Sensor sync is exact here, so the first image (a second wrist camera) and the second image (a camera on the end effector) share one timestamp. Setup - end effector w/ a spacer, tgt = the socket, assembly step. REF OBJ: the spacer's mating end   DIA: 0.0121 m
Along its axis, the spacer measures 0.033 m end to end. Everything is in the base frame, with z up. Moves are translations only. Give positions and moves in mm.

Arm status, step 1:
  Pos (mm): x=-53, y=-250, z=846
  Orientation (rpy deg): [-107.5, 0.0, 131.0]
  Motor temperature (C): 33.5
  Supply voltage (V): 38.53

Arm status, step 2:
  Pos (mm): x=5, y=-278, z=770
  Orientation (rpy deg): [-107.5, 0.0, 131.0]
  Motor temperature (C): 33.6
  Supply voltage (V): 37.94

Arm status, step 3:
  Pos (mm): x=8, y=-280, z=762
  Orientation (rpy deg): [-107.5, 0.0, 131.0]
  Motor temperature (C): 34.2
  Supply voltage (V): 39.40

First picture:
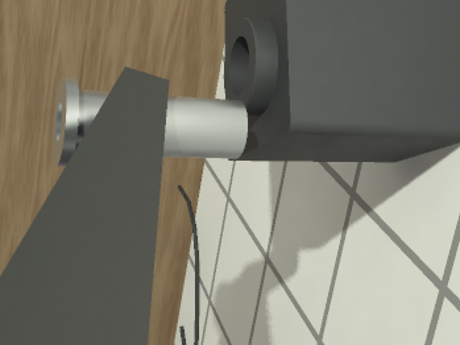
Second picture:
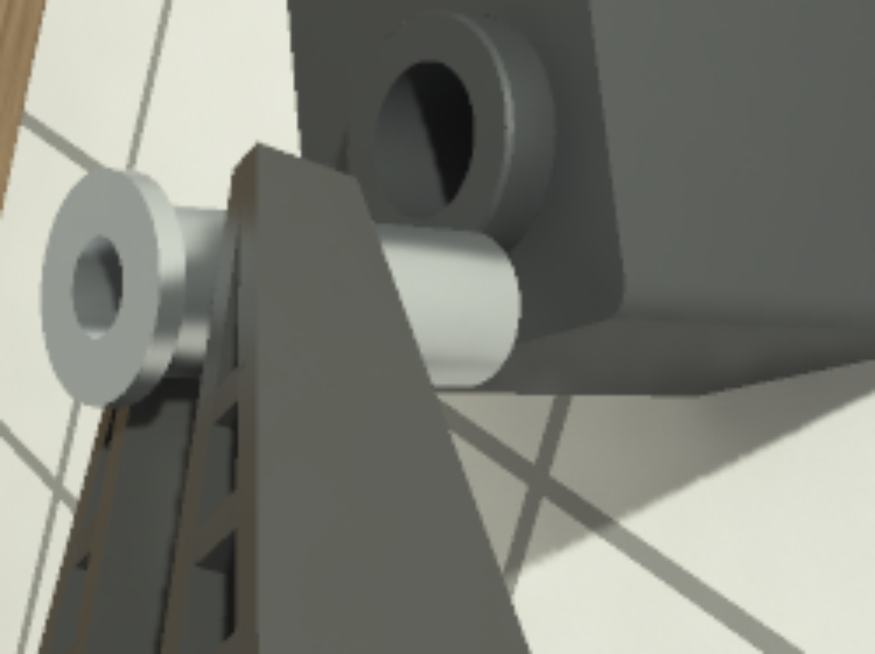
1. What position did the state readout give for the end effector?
x=8, y=-280, z=762
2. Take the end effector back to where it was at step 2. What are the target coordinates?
x=5, y=-278, z=770
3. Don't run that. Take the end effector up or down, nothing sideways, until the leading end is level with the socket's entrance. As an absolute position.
x=8, y=-280, z=759
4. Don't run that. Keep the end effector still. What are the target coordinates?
x=8, y=-280, z=762
